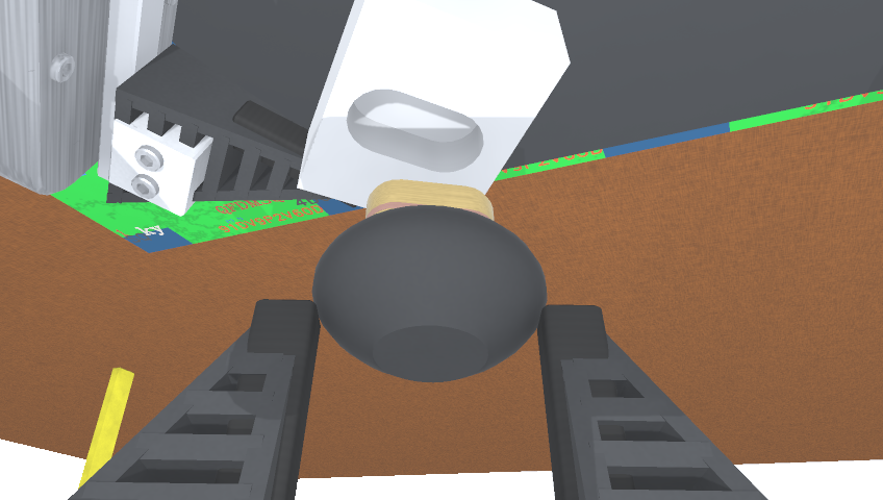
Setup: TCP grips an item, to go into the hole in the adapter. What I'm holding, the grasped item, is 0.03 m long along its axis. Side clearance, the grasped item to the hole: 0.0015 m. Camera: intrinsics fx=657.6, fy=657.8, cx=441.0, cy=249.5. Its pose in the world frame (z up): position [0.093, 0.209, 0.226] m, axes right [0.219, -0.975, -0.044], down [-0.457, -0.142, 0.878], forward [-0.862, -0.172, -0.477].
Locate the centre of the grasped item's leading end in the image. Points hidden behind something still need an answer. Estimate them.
(430, 204)
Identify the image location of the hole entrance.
(416, 133)
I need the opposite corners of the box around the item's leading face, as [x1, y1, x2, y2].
[371, 179, 489, 228]
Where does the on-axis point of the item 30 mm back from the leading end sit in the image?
(430, 353)
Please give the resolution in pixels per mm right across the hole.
5.8
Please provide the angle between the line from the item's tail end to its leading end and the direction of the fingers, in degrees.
3°
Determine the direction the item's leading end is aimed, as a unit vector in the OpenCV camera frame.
[-0.01, -0.73, 0.68]
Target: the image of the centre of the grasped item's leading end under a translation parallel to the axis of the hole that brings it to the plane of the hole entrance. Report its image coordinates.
(430, 164)
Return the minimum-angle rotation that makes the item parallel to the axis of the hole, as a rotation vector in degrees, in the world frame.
[0, 0, 0]
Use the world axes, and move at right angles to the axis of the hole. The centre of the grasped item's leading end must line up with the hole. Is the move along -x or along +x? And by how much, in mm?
+x, 6.2 mm
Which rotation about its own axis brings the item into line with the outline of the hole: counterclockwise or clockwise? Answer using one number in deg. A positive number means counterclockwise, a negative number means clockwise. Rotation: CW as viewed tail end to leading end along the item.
-15
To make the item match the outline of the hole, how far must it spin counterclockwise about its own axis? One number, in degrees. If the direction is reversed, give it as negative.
-15
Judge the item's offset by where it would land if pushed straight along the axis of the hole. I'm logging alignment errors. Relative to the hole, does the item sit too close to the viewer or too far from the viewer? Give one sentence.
It sits too far from the viewer.
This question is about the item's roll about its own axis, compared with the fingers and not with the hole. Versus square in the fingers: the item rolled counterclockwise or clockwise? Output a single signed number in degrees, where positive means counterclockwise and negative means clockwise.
-7
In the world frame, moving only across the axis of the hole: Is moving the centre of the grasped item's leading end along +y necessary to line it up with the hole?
yes
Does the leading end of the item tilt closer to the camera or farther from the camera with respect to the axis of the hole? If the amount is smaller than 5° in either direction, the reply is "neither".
neither
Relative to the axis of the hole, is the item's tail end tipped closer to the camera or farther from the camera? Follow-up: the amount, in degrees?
0°
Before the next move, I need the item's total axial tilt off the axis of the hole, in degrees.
0°
